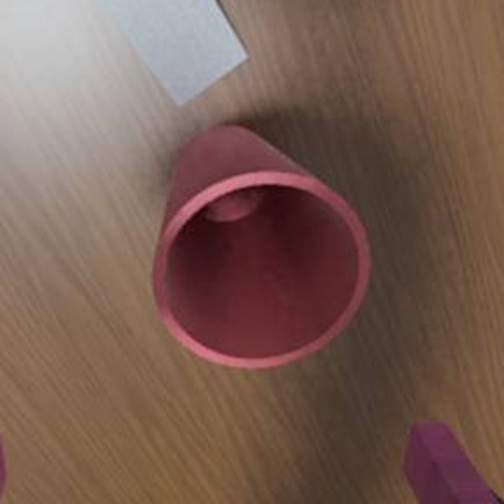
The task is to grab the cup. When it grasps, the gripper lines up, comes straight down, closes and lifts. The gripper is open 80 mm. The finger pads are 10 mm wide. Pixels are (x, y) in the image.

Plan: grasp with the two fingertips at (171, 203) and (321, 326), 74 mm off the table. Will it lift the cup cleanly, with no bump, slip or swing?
No.
